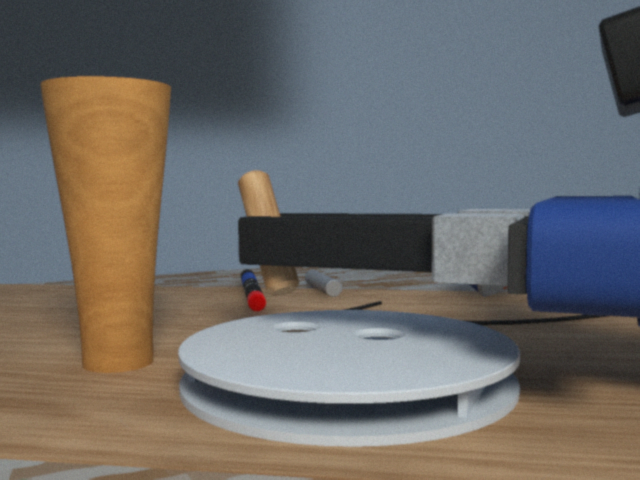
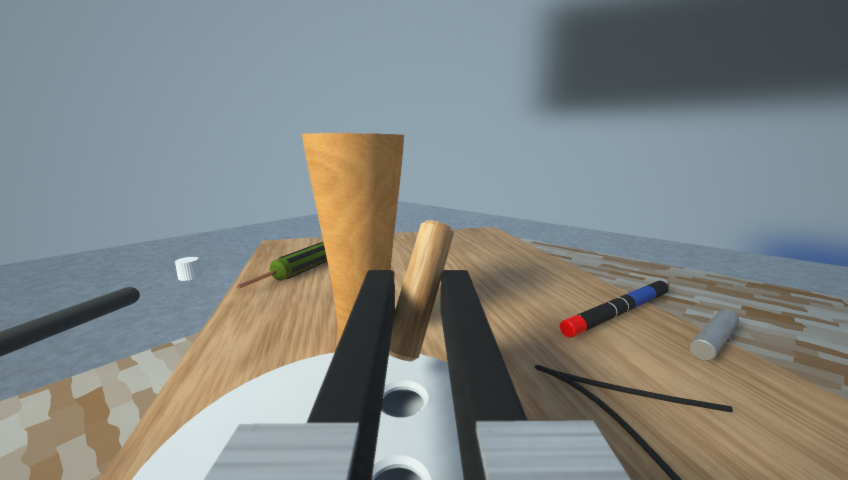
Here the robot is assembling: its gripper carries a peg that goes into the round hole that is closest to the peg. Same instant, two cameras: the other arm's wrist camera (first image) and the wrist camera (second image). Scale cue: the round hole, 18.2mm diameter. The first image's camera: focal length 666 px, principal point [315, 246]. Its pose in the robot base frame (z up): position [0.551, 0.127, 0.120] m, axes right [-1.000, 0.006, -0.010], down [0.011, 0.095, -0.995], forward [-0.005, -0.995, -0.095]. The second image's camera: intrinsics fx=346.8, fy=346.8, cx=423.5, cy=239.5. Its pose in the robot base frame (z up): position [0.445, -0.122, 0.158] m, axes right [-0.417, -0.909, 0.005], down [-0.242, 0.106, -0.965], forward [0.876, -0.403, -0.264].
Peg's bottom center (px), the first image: [284, 291]
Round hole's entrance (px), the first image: [295, 326]
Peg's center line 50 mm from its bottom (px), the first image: [257, 192]
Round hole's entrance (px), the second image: [402, 397]
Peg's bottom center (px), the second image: [399, 356]
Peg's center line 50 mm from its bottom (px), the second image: [433, 243]
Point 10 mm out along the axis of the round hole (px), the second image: [401, 376]
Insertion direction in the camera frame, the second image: [0.00, 0.96, 0.26]
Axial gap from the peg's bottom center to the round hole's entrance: 15.9 mm
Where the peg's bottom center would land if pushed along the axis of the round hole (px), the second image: [400, 389]
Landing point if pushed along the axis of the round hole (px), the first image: [284, 326]
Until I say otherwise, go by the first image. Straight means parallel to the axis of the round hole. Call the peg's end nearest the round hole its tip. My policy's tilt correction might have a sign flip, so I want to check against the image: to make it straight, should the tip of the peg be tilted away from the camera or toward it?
The tip should be tilted away from the camera.
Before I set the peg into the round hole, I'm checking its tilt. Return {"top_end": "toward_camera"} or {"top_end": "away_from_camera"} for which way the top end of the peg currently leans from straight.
{"top_end": "away_from_camera"}
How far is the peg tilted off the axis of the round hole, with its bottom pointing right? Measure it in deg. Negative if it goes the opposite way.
14.2
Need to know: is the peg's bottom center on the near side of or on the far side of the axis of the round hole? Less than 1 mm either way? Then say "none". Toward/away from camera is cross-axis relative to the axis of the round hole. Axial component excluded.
Far side
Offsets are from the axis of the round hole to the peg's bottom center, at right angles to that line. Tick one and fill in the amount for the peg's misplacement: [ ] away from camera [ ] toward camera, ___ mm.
Away from camera, 1.4 mm
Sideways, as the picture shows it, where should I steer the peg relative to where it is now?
Further right
